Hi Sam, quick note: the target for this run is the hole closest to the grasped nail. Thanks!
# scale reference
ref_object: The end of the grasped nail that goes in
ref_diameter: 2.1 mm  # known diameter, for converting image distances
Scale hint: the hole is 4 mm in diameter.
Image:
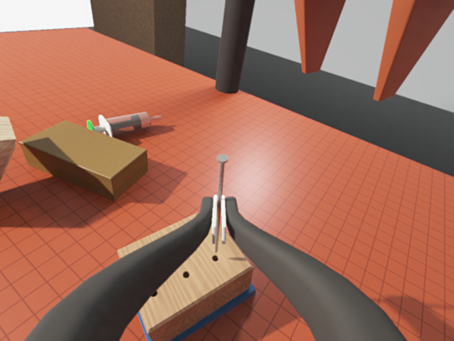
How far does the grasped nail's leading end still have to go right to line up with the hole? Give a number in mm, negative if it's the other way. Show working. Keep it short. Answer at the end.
Leading end at (215, 253), hole at (215, 258)
Gap along the axis ≈ 5.5 mm
Pushed straight in, it lands at (215, 257)
Its miss has a component of 0.5 px right
Scale that way ≈ 1.67 px/mm
Offset = 0.5 / 1.67 = 0.3 mm
Answer: -0.3
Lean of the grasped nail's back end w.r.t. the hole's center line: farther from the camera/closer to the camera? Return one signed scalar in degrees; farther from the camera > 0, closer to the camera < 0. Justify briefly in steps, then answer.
If it were straight, the grasped nail would be seen about 30° from end-on
It's seen about 30° from end-on
Its back end leans 30 - 30 = 0°
Answer: 0
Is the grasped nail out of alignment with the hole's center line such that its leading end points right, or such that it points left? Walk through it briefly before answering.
Leading end at (215, 253)
50 mm back along its center line: (219, 196)
If it were straight, that would be at (215, 195)
The difference has a component of 4.3 px right
At about 2.19 px/mm, that's 4.3 / 2.19 = 2.0 mm
Its back end leans asin(2.0 / 50) = 2° that way, so its leading end points left
Answer: Left
